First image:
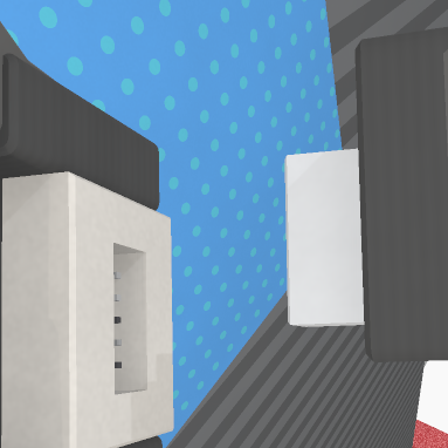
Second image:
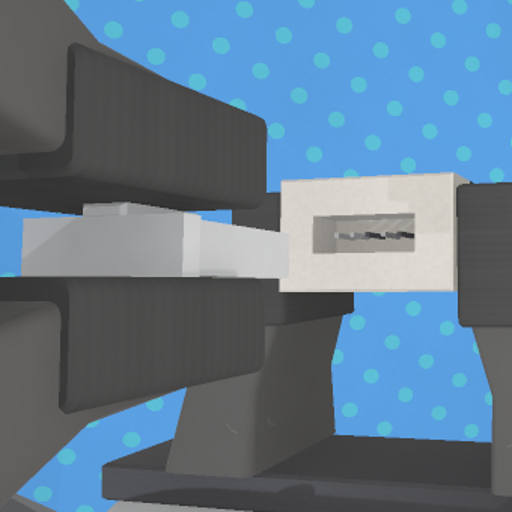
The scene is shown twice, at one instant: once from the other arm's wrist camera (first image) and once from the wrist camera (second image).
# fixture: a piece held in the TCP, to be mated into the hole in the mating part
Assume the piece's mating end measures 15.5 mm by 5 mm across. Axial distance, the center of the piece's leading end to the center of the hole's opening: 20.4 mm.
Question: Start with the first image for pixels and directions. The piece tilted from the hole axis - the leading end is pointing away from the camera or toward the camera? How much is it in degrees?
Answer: 1 degree toward

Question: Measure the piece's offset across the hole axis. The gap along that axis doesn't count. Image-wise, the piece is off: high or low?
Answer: High

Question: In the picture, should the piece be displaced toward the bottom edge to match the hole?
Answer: Yes

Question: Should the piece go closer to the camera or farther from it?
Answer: Farther

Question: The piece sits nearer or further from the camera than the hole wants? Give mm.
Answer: Nearer, 3.3 mm.
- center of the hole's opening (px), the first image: (131, 319)
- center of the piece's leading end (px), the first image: (293, 245)
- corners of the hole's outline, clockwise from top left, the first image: (113, 242), (145, 252), (147, 389), (114, 394)
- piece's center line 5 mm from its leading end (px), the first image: (344, 241)
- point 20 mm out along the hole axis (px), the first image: (304, 311)
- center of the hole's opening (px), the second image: (362, 233)
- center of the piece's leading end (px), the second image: (229, 257)
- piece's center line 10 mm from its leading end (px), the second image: (161, 251)
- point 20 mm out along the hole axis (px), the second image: (279, 219)
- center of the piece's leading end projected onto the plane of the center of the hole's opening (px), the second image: (324, 263)
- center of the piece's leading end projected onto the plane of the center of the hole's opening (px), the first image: (104, 258)
